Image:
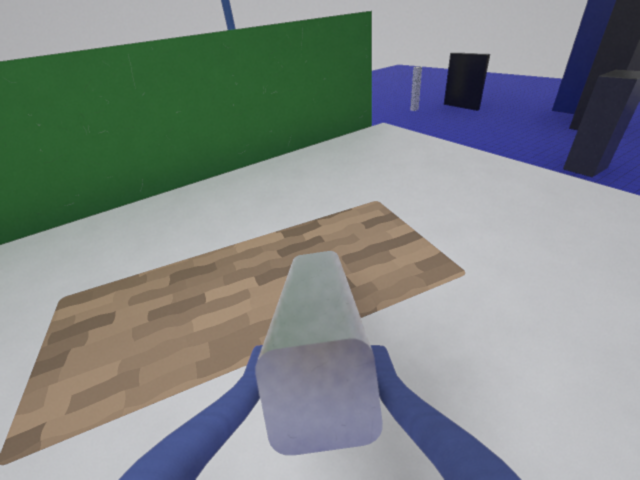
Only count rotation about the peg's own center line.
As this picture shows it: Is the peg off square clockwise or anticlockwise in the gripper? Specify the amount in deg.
Anticlockwise, 8°

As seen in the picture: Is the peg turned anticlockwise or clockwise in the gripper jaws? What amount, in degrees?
Anticlockwise, 8°

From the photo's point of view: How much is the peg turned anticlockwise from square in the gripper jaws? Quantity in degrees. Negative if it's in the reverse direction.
8

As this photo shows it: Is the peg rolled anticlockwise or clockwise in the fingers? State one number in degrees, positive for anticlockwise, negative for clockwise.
8
